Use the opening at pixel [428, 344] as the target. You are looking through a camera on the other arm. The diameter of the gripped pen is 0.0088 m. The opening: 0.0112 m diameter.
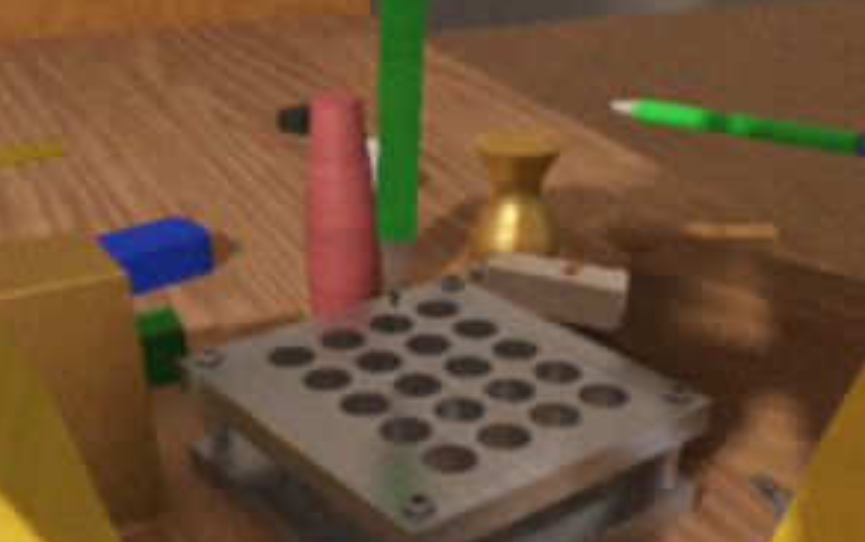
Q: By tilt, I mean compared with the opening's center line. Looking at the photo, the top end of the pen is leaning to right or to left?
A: right
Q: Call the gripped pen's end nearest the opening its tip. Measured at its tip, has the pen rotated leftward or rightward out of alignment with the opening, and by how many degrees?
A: Leftward, 2°
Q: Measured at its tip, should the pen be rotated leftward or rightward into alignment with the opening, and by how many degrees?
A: Rightward, 2°
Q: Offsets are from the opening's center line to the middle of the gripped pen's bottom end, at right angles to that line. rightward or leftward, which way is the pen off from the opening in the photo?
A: leftward
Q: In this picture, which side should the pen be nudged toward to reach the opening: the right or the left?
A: It should be nudged toward the right.
